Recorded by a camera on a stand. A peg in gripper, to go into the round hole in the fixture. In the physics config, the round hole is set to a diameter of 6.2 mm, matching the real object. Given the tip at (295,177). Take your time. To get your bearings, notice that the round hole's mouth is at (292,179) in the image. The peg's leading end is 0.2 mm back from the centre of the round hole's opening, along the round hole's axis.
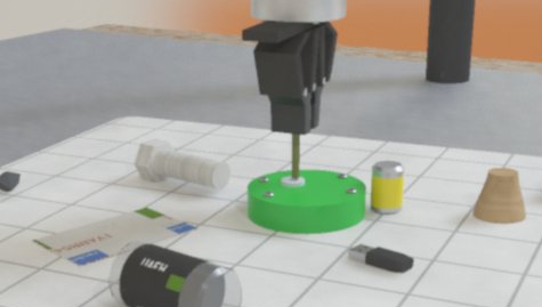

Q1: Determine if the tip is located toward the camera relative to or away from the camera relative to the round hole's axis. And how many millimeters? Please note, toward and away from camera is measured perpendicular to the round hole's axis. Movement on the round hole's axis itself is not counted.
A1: Hard to tell from this view: somewhere between 1.0 mm toward and 10.0 mm away. A closer look or another angle would help.
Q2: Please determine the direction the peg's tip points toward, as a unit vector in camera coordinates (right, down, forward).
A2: [0.03, 0.92, 0.39]
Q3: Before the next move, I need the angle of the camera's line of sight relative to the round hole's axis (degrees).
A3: 72 degrees
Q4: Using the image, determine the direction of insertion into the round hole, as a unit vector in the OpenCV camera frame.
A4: [0.03, 0.92, 0.39]
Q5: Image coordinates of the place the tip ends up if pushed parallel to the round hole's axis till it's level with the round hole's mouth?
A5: (295,177)
